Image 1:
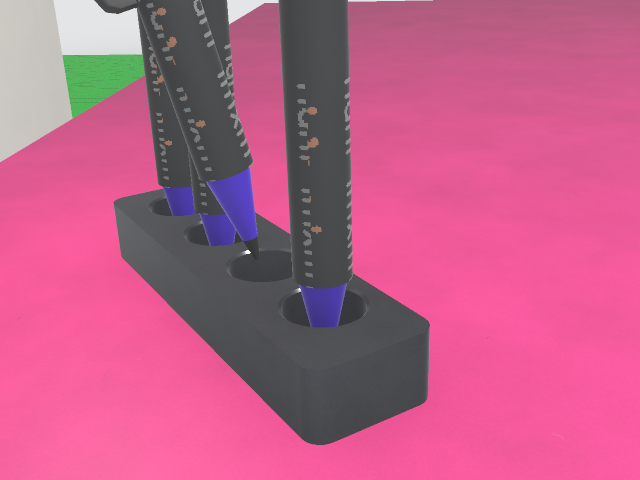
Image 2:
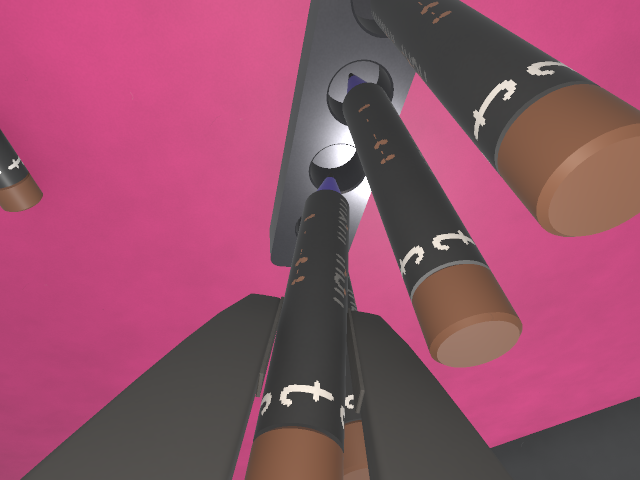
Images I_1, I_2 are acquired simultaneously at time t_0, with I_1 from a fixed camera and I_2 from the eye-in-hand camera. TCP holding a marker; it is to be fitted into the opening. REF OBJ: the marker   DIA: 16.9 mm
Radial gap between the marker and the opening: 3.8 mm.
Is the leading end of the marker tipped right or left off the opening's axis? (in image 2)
right
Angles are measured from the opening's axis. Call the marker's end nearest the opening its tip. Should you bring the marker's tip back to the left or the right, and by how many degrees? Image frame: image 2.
The left, 8°
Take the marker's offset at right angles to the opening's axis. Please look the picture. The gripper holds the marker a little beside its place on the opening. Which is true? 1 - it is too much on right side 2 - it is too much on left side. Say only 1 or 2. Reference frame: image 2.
2
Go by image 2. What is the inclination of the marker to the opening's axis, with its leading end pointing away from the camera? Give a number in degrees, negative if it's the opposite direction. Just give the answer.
11
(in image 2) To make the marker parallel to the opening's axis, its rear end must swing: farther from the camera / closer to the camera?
farther
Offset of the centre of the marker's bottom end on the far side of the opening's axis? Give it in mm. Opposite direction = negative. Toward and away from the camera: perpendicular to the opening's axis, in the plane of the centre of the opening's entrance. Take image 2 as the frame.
-1
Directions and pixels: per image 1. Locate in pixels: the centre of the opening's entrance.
(266, 263)
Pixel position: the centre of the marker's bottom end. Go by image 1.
(257, 258)
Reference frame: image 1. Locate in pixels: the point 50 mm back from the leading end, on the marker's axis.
(205, 108)
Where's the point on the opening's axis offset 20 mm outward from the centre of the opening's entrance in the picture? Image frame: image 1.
(262, 205)
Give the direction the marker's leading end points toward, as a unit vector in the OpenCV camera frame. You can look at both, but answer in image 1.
[0.27, 0.87, 0.41]
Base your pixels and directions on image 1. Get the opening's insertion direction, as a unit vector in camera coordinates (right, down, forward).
[0.03, 0.92, 0.40]
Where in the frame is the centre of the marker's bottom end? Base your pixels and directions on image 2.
(331, 174)
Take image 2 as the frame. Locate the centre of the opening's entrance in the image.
(338, 170)
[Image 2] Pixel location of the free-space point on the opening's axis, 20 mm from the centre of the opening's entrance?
(345, 197)
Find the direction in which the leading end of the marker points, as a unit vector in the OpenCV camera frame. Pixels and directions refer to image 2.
[0.07, -0.57, 0.82]
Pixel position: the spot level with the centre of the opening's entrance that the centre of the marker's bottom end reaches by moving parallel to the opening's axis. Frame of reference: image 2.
(330, 170)
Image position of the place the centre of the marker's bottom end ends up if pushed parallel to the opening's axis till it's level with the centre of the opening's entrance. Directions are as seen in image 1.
(257, 267)
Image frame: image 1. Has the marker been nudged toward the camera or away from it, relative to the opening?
Toward it
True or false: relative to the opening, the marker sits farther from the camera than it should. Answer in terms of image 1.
False
